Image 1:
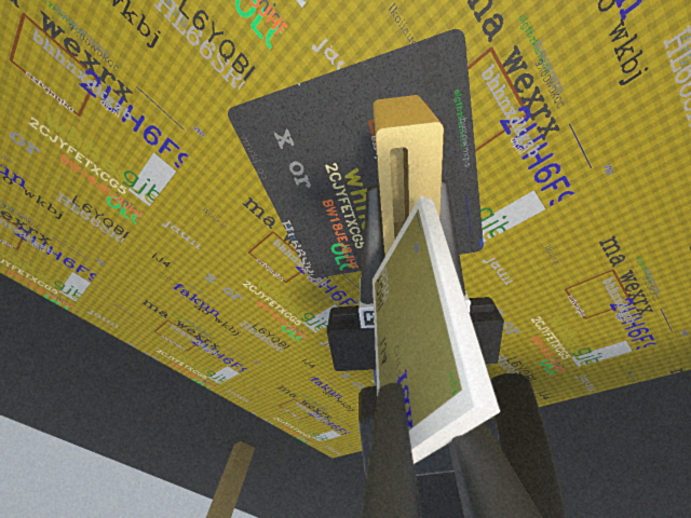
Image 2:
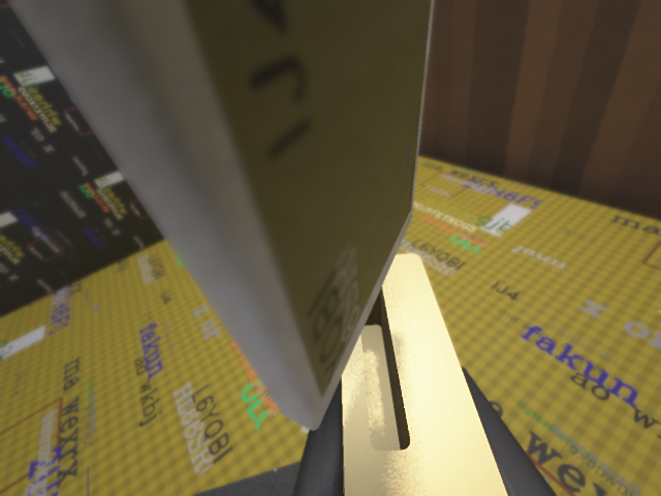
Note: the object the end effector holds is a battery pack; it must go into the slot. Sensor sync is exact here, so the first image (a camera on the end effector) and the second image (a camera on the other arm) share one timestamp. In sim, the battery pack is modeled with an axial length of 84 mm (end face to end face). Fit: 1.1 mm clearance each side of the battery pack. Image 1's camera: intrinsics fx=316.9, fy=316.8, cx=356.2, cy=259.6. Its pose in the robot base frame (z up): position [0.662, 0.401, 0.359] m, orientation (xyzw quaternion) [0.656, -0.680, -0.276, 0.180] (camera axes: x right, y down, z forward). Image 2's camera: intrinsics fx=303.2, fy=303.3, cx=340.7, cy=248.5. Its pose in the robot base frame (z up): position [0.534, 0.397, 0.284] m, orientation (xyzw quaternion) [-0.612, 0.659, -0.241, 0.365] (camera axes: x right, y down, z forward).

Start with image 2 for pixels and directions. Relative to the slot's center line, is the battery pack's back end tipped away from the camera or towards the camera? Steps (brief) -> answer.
Tip at [362, 291]
30 mm back along its center line: [355, 158]
If it were straight, that would be at [353, 147]
The difference has a component of 9.5 px towards the camera
At about 2.48 px/mm, that's 9.5 / 2.48 = 3.8 mm
Its back end leans asin(3.8 / 30) = 7° that way, so its tip points away from the camera
Final answer: Towards

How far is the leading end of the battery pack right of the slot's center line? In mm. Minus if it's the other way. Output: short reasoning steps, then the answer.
Tip at [362, 291], slot at [376, 339]
Gap along the axis ≈ 27.8 mm
Pushed straight in, it lands at [367, 366]
Its miss has a component of 9.9 px left
Scale that way ≈ 3.68 px/mm
Offset = 9.9 / 3.68 = 2.7 mm
Final answer: -2.7

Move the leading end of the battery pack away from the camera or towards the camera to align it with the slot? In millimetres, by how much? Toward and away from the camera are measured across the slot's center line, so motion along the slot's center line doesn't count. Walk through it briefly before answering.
Image 2: tip at [362, 291], slot at [376, 339]
Image 1: tip at [399, 244], slot at [400, 201]
Let g be the gap along the axis, d the offset away from image 2's camera, and s the offset to the right in image 2
s ≈ -2.7 mm
In image 2 it looks 9.5 mm out along the axis: 0.59 g + 0.81 d + 0.02 s = 9.5
In image 1 it looks 19.0 mm out along the axis: 0.44 g - 0.88 d + 0.18 s = 19.0
Solving: g = 27.6 mm, d = -8.3 mm
Final answer: Away, 8.3 mm

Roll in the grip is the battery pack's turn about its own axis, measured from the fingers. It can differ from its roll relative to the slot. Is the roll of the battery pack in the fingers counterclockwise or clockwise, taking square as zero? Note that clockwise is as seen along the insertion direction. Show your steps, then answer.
Across its tip, its midline runs from [348, 286] to [377, 295]
Square in the fingers, that would run from [347, 292] to [378, 290]
So it's rolled about 26° clockwise
Final answer: Clockwise

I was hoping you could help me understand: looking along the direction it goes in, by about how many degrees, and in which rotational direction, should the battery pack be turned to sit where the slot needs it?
26° counterclockwise

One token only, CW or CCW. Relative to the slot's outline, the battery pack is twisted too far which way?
CW
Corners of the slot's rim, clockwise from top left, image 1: [389, 148], [408, 146], [410, 245], [394, 247]
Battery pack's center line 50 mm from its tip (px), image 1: [413, 337]
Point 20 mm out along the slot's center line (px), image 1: [404, 220]
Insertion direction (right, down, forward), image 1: [0.03, -0.58, 0.81]
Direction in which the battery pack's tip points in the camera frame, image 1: [0.01, -0.68, 0.73]
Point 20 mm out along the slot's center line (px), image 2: [374, 288]
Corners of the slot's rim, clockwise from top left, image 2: [355, 274], [379, 272], [412, 449], [371, 451]
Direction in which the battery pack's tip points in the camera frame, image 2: [0.08, 0.71, 0.70]
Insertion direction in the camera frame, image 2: [0.09, 0.79, 0.60]
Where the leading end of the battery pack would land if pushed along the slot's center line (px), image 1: [395, 216]
